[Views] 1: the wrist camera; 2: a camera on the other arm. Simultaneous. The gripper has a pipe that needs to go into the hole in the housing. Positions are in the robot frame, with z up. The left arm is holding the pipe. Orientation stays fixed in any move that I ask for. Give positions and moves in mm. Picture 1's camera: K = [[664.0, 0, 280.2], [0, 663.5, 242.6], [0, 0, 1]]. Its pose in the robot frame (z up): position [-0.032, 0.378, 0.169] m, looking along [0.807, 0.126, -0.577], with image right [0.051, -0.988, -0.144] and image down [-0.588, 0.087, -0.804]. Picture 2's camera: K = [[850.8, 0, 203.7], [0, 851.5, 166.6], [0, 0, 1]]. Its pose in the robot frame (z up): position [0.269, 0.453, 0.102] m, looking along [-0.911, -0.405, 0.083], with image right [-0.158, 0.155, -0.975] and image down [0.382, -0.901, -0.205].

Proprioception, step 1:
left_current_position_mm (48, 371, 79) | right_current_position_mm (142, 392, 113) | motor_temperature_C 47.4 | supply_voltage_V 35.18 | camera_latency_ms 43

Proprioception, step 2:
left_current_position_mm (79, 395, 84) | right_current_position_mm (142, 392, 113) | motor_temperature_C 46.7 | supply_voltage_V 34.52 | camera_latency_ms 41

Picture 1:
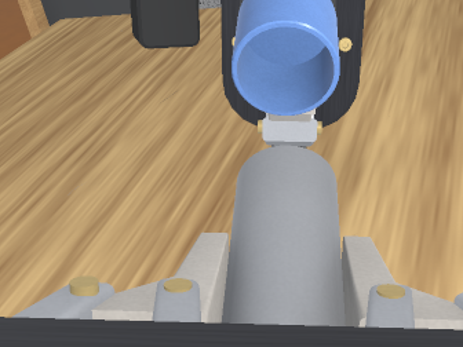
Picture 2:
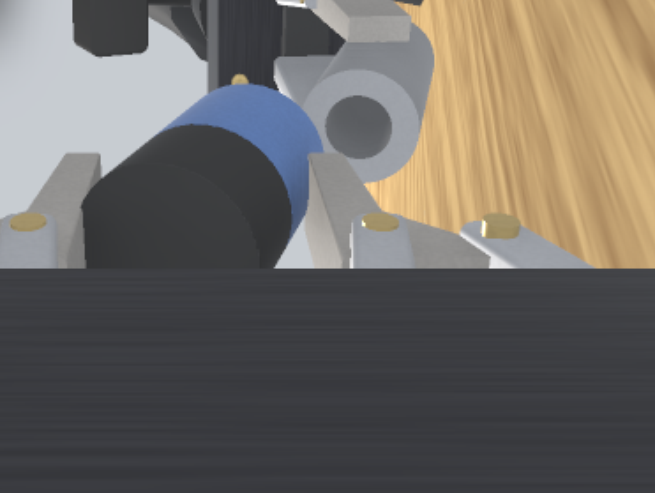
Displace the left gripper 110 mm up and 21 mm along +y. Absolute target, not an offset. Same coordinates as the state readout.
(79, 416, 194)
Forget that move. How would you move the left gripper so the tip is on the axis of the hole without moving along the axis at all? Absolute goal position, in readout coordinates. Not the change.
(76, 394, 99)
